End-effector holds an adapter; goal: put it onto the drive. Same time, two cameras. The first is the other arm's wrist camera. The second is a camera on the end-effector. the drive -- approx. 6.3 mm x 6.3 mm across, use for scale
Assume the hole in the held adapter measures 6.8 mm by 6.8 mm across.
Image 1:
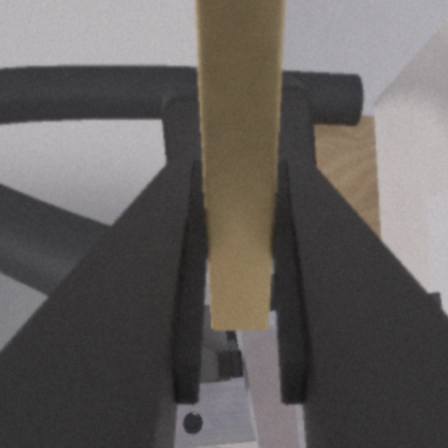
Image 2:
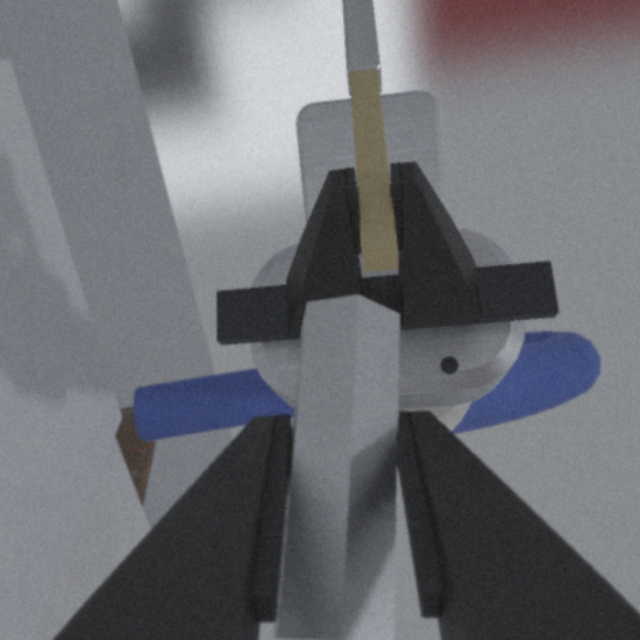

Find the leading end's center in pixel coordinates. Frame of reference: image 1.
[273, 291]
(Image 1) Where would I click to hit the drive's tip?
[239, 304]
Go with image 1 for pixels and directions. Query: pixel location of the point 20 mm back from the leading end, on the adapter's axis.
[282, 368]
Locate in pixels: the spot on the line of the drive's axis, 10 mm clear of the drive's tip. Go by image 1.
[239, 345]
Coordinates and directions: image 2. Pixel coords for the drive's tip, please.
[380, 259]
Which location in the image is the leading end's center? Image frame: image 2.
[349, 318]
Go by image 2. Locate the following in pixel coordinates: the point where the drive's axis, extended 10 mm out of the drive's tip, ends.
[383, 302]
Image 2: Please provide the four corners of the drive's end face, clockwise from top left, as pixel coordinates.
[361, 248], [397, 245], [398, 269], [363, 272]
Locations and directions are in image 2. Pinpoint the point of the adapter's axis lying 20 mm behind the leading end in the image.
[341, 460]
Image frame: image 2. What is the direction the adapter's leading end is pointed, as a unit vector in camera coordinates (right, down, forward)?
[0.06, -0.90, 0.44]
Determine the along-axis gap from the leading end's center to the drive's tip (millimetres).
25 mm
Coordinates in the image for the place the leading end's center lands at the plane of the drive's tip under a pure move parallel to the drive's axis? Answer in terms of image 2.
[343, 194]
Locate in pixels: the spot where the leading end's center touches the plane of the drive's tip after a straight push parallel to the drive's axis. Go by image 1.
[279, 191]
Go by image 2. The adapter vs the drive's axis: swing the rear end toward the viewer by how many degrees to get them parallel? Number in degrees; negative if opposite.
8
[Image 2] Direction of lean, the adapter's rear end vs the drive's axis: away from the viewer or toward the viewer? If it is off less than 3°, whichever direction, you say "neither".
Away
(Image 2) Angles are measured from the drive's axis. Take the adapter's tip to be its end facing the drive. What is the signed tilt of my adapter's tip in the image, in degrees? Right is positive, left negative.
6°
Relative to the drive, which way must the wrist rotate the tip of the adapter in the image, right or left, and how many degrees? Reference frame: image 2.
Left, 6 degrees
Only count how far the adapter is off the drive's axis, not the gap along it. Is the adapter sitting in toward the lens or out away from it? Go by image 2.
in
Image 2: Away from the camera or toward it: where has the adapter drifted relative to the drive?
Toward it
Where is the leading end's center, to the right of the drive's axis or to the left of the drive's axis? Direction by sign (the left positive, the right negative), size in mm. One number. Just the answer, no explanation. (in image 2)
5
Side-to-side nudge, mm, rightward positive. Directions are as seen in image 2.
5 mm
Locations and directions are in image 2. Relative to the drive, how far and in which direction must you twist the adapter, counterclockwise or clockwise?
Twist it 15° counterclockwise.
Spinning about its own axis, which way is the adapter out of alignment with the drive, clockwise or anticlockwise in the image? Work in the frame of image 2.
It's out clockwise.
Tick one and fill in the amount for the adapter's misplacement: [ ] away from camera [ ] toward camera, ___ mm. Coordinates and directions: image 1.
Away from camera, 16 mm
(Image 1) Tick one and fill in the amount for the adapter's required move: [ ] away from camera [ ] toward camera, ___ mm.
Toward camera, 16 mm
